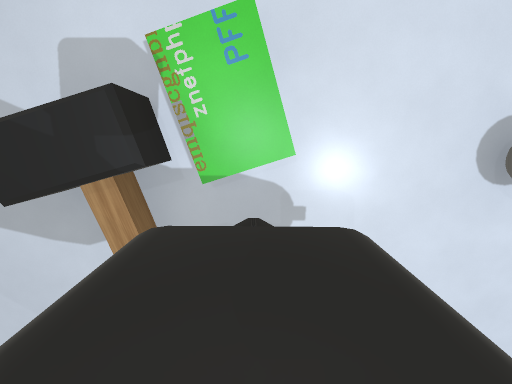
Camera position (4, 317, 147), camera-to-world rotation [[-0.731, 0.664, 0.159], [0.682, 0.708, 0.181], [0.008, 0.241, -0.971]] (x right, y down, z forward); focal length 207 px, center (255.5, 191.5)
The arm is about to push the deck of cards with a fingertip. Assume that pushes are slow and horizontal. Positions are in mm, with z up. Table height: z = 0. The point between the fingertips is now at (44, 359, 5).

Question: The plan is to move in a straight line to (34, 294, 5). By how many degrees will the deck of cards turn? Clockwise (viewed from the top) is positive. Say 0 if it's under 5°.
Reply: 24

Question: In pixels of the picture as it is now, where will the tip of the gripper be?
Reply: (199, 146)
